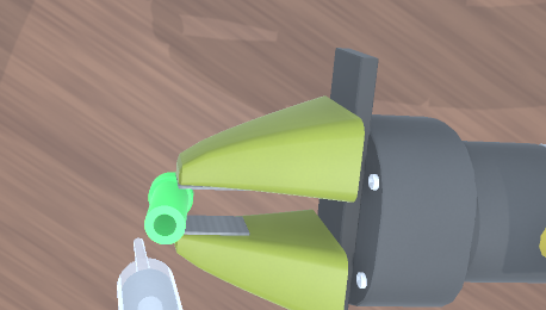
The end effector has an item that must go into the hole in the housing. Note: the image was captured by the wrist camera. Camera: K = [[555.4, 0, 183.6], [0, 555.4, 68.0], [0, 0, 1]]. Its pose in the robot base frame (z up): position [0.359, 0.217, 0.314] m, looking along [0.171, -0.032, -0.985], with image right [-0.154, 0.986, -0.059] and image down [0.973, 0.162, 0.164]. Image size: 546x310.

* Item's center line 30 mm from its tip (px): [148, 298]
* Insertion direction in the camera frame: [0.06, -0.15, 0.99]
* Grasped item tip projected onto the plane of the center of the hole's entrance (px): [143, 225]
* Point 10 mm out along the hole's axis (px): [161, 239]

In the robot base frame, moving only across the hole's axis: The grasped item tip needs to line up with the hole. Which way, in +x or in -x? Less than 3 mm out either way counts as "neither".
neither

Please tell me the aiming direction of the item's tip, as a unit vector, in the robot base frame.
[0.05, -0.21, -0.98]
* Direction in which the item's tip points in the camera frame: [-0.16, -0.14, 0.98]

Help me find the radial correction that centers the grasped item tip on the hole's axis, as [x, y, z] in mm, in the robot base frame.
[-1.4, 6.6, 0.0]

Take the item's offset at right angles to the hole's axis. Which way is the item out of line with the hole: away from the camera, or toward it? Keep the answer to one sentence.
It is out of line away from the camera.

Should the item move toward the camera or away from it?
toward
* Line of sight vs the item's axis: 26 deg

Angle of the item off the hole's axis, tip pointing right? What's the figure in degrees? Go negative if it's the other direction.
-12
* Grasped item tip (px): [138, 242]
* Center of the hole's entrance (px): [164, 225]

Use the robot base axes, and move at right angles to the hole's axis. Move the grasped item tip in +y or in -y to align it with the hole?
+y

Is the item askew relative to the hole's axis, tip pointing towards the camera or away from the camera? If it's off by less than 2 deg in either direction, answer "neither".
Away

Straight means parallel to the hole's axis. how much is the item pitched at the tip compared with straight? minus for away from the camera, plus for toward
-3°
